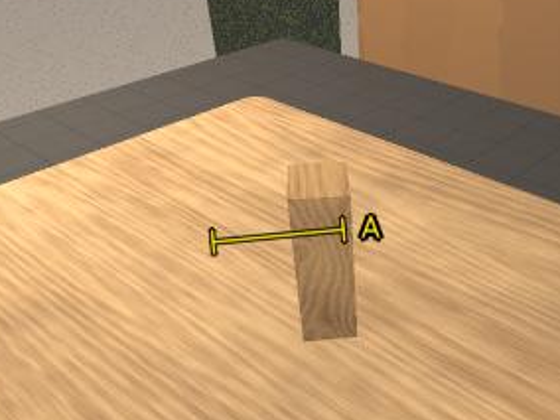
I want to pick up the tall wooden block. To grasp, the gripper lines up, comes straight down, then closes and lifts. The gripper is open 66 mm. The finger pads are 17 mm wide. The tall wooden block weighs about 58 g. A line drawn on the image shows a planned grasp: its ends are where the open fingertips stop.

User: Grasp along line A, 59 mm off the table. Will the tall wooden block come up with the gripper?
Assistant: No.
